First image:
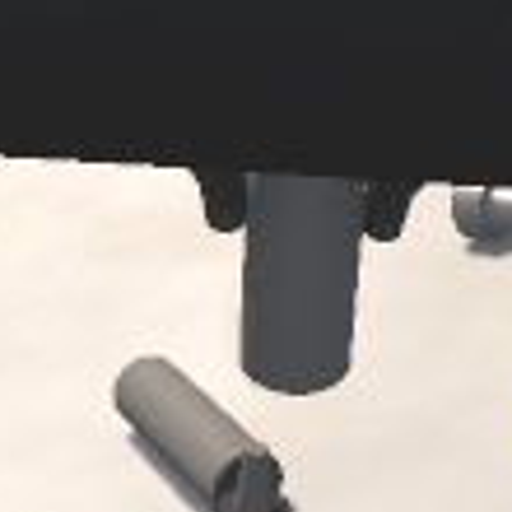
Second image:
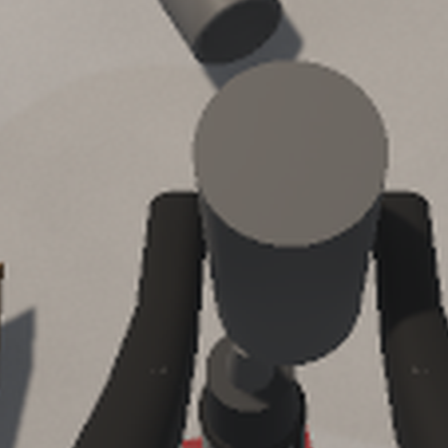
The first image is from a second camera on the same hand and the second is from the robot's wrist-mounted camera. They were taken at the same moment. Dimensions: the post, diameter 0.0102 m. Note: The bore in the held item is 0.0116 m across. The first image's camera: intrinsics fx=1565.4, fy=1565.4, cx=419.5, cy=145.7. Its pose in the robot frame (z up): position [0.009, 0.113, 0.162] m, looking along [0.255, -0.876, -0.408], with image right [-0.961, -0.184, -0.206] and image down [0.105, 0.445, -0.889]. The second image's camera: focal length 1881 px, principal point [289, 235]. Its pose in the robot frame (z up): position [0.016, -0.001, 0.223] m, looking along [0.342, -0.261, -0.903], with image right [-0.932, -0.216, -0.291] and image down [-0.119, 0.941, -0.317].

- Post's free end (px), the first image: [257, 448]
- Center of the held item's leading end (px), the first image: [294, 361]
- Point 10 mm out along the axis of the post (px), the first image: [261, 377]
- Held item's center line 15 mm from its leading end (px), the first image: [301, 259]
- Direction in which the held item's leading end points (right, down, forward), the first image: [-0.09, 0.87, 0.48]
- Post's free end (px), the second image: [248, 341]
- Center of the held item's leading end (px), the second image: [288, 295]
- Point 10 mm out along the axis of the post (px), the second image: [246, 304]
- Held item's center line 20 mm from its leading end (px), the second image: [289, 241]
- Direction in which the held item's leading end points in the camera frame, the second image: [0.00, 0.25, 0.97]
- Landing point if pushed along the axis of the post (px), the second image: [288, 340]
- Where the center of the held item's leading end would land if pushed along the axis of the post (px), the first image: [289, 450]
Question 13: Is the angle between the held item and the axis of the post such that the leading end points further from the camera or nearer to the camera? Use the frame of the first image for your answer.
Further
